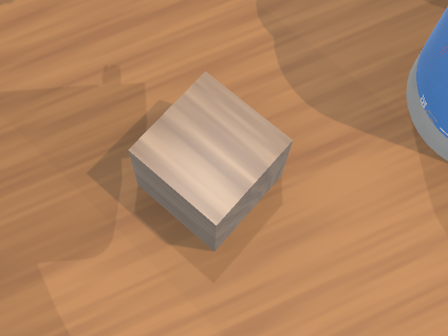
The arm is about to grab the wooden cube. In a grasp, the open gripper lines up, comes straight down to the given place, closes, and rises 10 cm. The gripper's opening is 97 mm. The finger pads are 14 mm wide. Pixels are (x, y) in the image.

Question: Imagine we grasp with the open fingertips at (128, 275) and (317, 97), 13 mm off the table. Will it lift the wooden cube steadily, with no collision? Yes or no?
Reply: Yes
